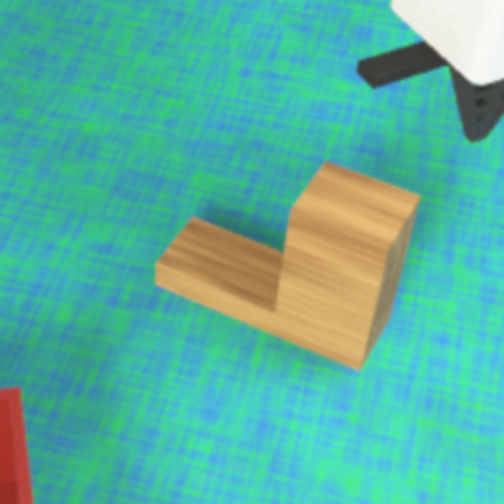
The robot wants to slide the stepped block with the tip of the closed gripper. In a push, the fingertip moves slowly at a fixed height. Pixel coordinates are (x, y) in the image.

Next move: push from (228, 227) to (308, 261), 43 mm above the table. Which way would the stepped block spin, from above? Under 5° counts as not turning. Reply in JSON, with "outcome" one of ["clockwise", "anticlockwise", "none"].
{"outcome": "anticlockwise"}
